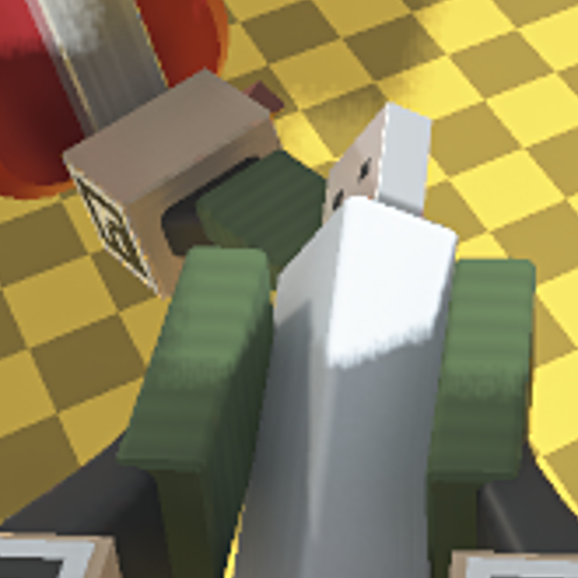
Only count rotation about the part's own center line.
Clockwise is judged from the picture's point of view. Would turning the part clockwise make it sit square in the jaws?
no
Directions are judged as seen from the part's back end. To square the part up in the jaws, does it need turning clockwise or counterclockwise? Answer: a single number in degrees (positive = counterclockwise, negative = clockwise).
32
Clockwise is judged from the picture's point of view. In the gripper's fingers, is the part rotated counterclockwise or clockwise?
clockwise
